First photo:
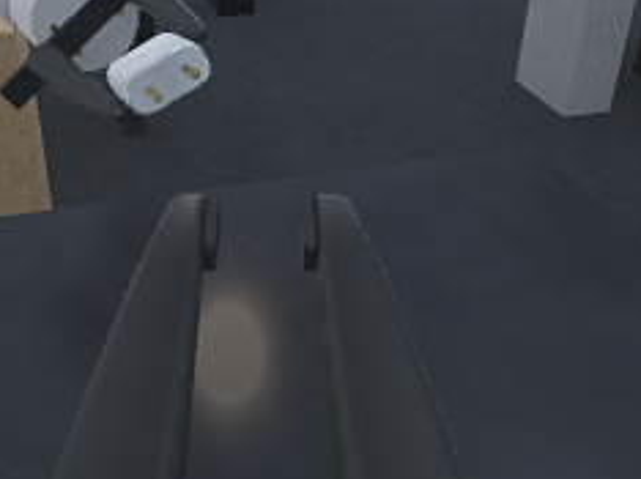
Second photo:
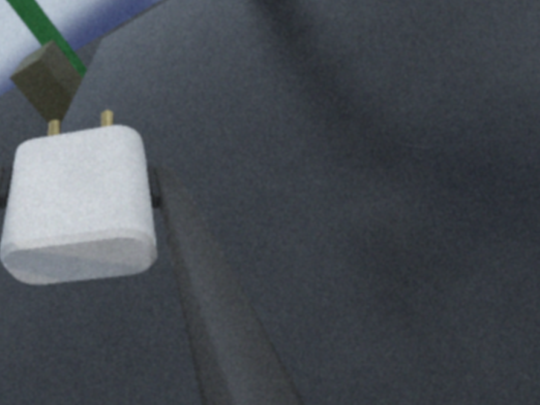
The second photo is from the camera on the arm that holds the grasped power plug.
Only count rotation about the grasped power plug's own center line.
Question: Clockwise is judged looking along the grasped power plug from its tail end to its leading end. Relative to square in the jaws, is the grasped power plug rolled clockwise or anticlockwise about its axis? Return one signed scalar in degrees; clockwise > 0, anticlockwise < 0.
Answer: -14
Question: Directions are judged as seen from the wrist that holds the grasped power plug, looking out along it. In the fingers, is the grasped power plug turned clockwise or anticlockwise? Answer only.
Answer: Anticlockwise
